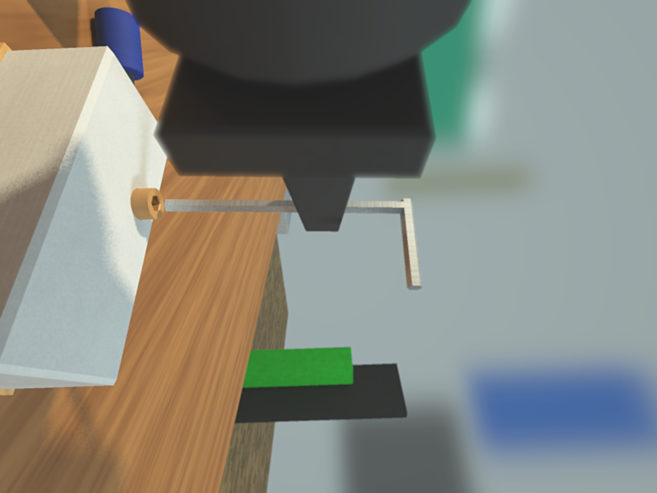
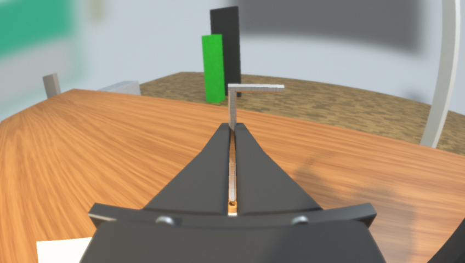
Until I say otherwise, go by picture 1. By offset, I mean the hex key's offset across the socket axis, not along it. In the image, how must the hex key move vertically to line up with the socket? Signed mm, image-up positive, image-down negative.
+1 mm
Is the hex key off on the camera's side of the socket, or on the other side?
the other side
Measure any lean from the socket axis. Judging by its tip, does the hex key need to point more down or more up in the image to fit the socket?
down
